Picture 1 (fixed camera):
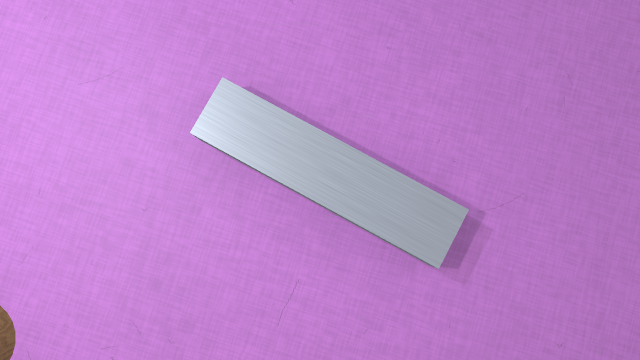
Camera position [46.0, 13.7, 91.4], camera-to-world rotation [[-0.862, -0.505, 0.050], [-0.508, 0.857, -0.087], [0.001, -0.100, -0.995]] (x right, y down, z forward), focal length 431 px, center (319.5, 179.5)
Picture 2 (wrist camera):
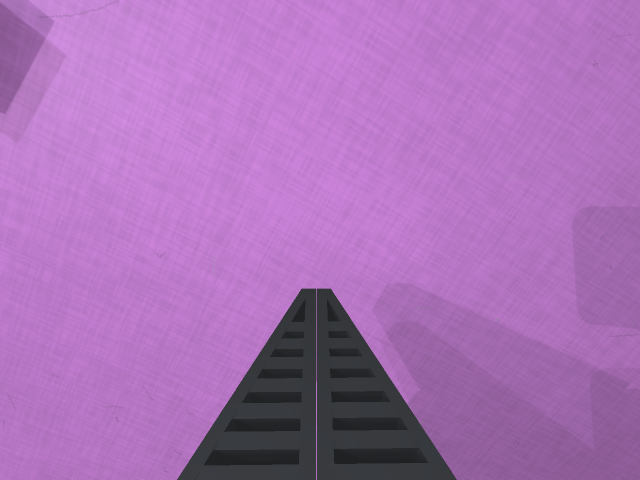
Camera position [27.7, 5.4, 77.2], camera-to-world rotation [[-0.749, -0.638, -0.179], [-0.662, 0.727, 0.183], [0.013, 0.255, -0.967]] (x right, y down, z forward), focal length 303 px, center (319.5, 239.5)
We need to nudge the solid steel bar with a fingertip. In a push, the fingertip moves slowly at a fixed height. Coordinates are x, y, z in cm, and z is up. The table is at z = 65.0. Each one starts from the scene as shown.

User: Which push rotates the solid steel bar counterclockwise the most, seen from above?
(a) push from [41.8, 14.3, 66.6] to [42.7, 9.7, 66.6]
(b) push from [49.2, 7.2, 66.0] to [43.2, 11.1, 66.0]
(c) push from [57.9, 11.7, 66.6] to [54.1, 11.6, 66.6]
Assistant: (a)
